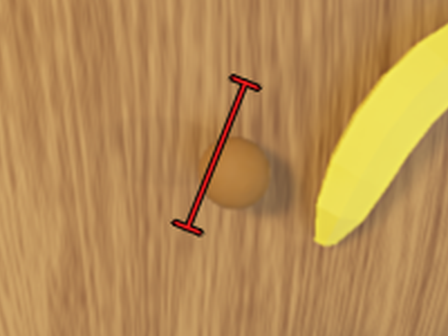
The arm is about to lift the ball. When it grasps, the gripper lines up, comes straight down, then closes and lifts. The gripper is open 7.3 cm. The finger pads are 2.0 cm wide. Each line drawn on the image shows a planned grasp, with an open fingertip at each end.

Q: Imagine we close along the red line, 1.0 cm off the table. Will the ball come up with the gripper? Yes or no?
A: Yes
